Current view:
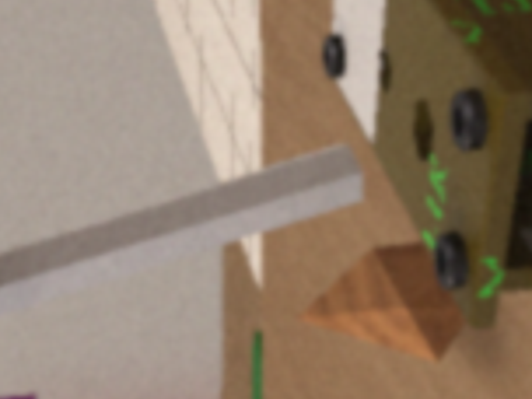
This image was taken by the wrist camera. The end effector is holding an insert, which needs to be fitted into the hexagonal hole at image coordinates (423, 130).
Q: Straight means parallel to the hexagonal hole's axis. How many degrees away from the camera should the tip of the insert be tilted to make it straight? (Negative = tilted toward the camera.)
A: -8°
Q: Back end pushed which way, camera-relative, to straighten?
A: Away from the camera.
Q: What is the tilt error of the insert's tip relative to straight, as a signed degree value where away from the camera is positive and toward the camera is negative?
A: +8°
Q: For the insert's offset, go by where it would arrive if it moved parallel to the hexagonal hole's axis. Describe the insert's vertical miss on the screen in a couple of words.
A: Too far down
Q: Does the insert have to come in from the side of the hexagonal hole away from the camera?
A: No
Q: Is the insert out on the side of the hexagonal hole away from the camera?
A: No
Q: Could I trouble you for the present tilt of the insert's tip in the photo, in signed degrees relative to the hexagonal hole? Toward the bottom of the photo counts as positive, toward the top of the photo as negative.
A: -12°
